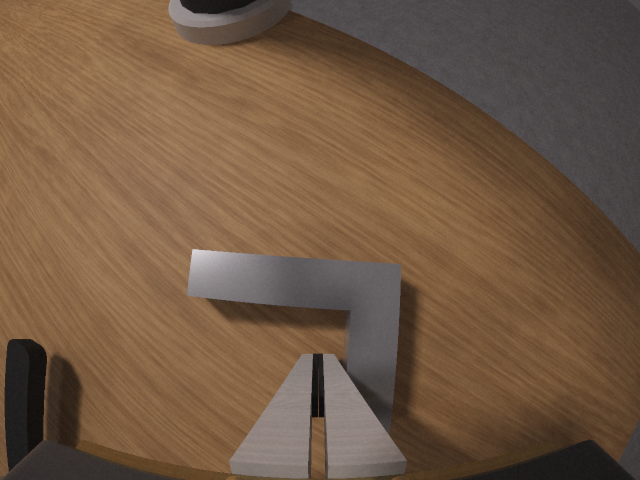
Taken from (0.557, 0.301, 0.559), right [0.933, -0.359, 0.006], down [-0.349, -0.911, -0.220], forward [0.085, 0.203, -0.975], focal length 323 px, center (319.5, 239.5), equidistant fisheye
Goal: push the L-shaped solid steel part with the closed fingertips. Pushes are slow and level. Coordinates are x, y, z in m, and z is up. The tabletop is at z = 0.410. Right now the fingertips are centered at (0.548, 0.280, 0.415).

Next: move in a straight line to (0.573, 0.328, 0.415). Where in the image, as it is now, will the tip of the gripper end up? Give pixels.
(329, 243)

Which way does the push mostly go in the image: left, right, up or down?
up

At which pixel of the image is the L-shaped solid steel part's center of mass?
(322, 321)

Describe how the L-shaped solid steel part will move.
It slides along with almost no turn.

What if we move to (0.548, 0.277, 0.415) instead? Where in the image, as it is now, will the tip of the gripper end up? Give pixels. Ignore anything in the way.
(320, 369)

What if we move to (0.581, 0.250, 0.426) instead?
(414, 399)
